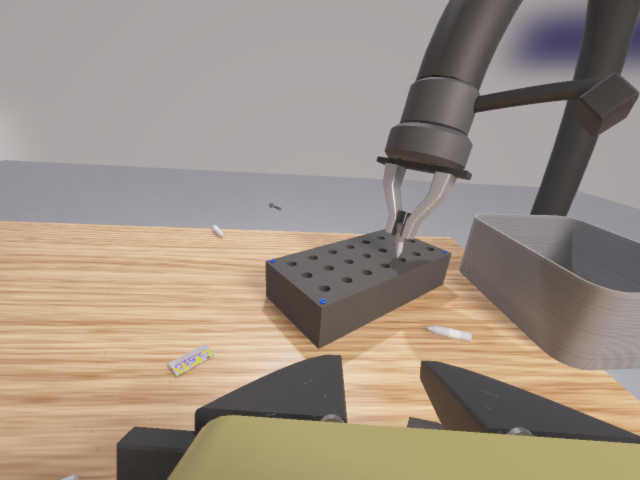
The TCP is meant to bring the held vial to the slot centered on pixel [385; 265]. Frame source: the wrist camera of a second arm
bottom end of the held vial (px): [397, 256]
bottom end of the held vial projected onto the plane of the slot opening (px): [396, 258]
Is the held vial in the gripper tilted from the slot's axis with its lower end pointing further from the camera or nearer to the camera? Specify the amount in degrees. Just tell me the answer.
0 degrees
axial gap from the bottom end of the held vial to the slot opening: 1.9 mm
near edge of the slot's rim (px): [384, 267]
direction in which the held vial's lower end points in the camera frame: [-0.02, 0.92, 0.40]
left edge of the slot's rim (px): [380, 264]
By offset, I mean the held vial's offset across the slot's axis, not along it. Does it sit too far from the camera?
Yes.
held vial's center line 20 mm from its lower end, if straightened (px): [400, 240]
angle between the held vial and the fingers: 17 degrees
